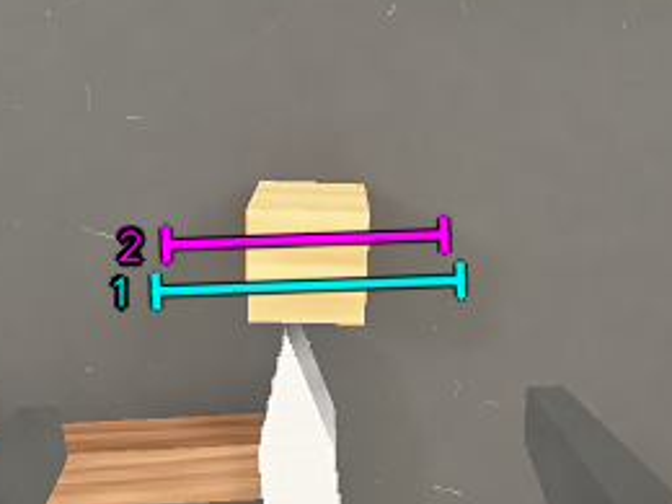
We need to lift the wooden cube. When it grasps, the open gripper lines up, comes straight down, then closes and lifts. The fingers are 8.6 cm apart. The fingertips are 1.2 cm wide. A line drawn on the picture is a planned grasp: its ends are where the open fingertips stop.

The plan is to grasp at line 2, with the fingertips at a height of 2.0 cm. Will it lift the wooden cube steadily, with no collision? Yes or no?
Yes
